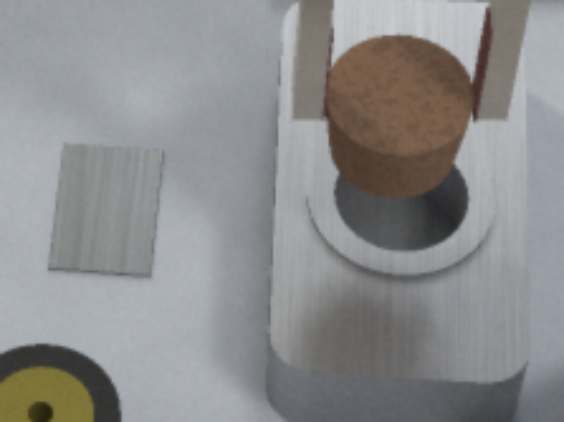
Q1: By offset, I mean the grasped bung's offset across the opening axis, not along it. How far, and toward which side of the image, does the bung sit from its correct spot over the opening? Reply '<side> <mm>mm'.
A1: left 4.0mm
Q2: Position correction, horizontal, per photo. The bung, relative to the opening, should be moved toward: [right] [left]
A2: Right
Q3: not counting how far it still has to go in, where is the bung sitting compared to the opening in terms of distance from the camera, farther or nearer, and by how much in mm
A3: nearer, 5.4 mm
